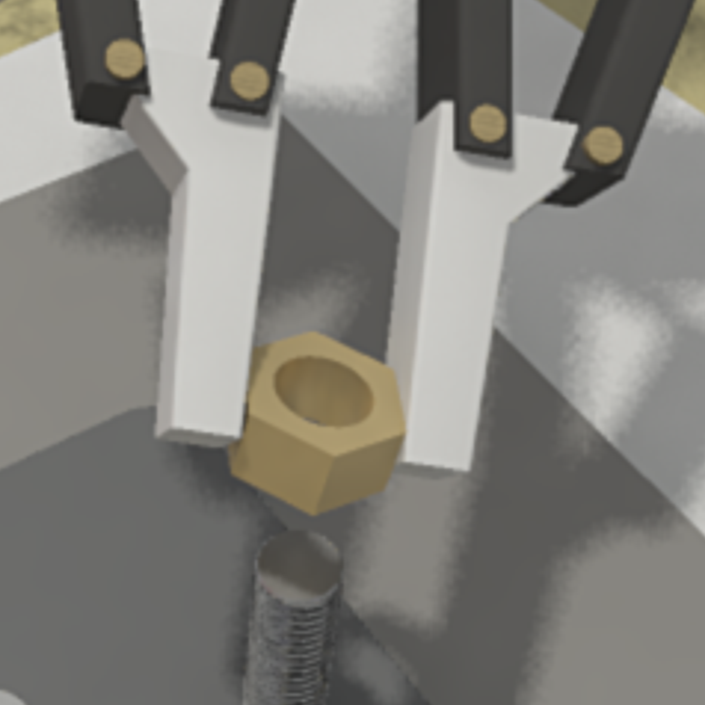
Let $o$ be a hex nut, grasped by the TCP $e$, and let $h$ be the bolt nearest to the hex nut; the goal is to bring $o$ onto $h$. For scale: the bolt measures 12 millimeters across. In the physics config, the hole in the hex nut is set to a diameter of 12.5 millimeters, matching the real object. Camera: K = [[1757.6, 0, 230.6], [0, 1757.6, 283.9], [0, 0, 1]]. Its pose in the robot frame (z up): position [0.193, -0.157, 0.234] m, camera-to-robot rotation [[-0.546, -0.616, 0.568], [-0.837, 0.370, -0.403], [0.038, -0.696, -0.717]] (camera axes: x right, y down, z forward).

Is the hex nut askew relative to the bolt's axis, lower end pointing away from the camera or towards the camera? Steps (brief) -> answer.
If it were straight, the hex nut would be seen about 39° from end-on
It's seen about 48° from end-on
Its rear end leans 48 - 39 = 9° away from the camera, so its lower end points towards the camera
So: towards
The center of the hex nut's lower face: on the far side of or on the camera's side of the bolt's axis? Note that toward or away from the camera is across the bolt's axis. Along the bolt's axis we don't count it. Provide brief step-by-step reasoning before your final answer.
Lower end at (303, 451), bolt at (299, 564)
Gap along the axis ≈ 18.4 mm
Pushed straight on, it lands at (293, 539)
Its miss has a component of 23.9 px away from the camera
Scale that way ≈ 6.32 px/mm
Offset = 23.9 / 6.32 = 3.8 mm
So: far side
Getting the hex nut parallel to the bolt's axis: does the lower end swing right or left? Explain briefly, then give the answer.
Lower end at (303, 451)
10 mm back along its center line: (323, 392)
If it were straight, that would be at (308, 398)
The difference has a component of 13.8 px right
At about 8.39 px/mm, that's 13.8 / 8.39 = 1.6 mm
Its rear end leans asin(1.6 / 10) = 9° that way, so its lower end points left
So: right
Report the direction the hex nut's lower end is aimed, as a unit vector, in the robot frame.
[-0.01, 0.22, -0.97]
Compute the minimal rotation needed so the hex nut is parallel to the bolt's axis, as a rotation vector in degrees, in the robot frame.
[-13, -1, 0]
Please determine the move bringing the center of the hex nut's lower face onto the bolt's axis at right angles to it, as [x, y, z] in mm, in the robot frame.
[-3.6, 1.6, 0.0]
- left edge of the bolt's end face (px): (255, 559)
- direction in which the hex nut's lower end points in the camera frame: [-0.22, 0.77, 0.60]
